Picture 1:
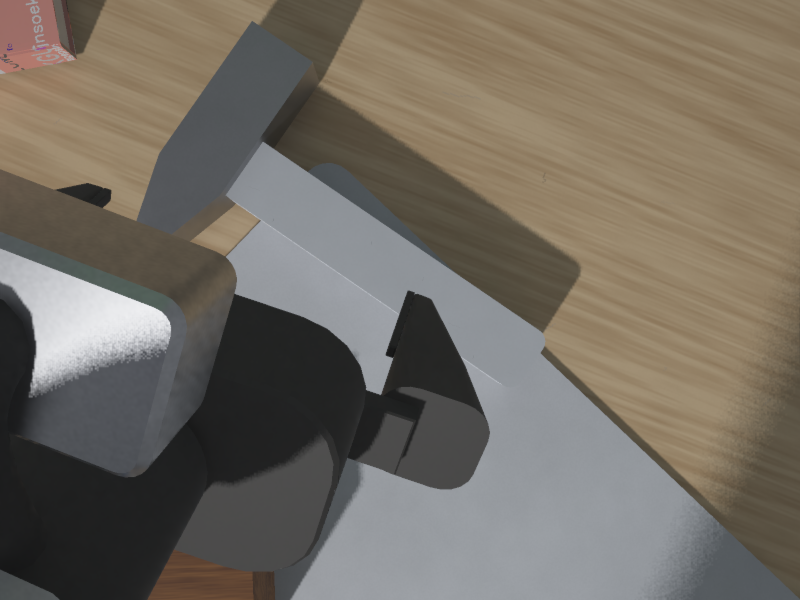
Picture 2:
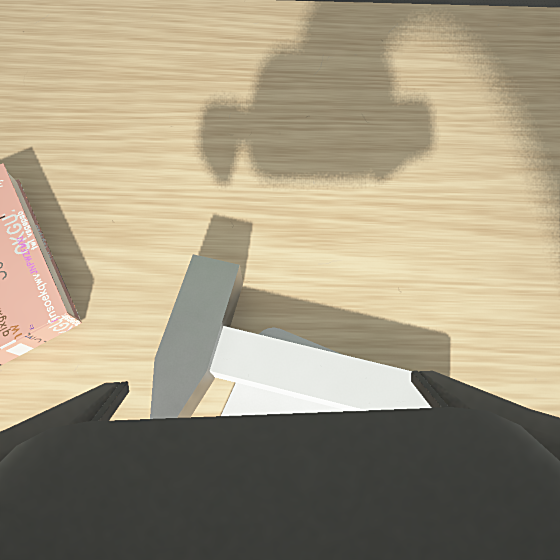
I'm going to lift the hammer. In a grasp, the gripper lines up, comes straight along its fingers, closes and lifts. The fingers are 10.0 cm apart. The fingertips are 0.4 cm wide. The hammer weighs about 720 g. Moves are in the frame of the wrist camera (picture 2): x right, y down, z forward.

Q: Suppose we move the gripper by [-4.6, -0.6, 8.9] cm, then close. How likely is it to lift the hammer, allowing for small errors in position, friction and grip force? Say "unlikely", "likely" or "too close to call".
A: too close to call

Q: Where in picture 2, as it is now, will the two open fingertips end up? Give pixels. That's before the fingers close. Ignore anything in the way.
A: [109, 334] and [281, 328]

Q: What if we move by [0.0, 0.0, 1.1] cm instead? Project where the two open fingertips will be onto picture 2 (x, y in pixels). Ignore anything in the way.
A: [140, 378] and [400, 368]
